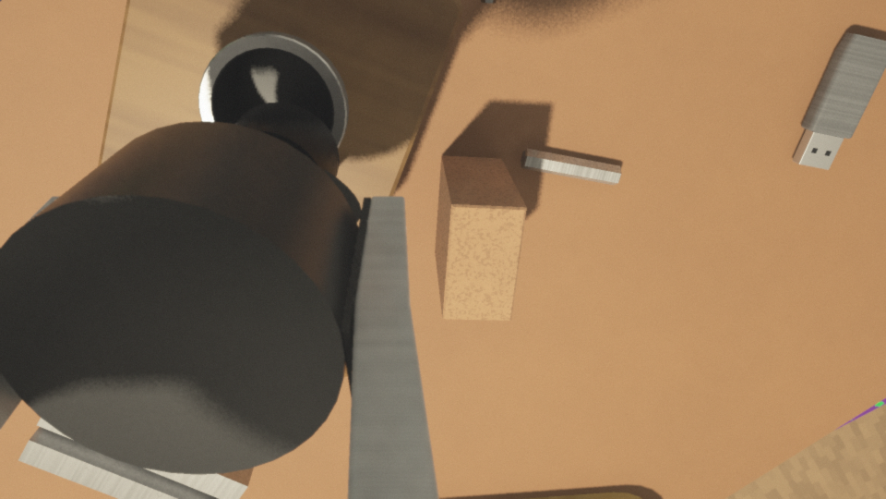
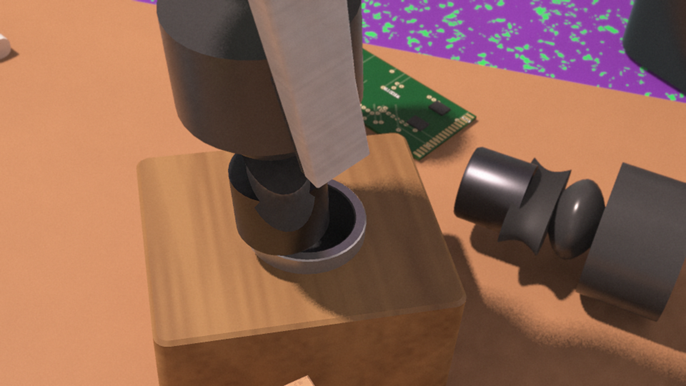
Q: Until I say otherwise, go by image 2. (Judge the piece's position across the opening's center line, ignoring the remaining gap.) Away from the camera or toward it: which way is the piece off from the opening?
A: toward

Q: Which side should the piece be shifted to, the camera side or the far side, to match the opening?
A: The far side, 7.5 mm.

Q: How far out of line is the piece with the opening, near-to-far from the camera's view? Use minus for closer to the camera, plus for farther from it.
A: -7.5 mm

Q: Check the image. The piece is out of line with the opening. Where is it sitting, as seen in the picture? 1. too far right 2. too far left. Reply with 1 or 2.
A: 2

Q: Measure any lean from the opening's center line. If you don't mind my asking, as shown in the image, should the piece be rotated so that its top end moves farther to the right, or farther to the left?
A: Its top end should move 5° farther to the right.

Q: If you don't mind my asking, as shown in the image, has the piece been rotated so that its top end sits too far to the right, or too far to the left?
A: Its top end sits 5° too far to the left.

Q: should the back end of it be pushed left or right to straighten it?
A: right
